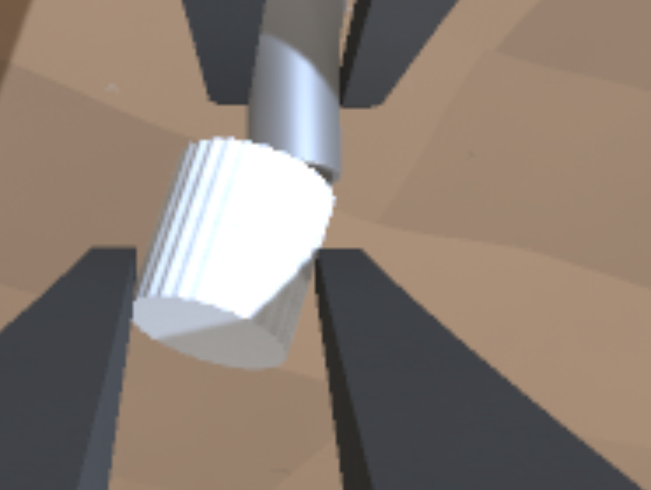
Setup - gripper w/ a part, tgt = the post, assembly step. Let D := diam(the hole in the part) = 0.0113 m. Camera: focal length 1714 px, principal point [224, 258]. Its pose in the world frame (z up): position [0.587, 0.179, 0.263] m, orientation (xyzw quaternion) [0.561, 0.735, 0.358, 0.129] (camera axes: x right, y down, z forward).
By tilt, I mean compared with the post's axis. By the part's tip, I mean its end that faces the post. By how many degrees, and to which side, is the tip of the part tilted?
16.5° to the right

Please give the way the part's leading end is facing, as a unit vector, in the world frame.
[-0.52, 0.31, -0.80]

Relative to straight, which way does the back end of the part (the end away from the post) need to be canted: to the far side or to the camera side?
Far side

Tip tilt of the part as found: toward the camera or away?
As found, the tip is tilted 7.4° away from the camera.

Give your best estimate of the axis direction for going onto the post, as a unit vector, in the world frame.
[-0.54, 0.00, -0.84]

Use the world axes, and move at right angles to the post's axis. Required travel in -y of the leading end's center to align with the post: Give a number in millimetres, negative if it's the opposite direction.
-7

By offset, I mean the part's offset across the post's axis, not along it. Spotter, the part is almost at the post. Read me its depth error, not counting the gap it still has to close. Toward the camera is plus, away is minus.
+9 mm

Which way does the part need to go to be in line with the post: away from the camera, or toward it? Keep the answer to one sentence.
It needs to go away from the camera.
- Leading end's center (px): [256, 180]
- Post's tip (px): [293, 177]
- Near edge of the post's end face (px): [294, 161]
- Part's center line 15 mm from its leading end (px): [215, 307]
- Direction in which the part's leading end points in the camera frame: [0.29, -0.88, 0.38]
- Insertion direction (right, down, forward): [0.00, -0.96, 0.28]
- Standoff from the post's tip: 3 mm
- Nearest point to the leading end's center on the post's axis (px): [294, 205]
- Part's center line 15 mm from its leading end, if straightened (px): [257, 318]
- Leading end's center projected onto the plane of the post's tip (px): [256, 150]
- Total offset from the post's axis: 10 mm
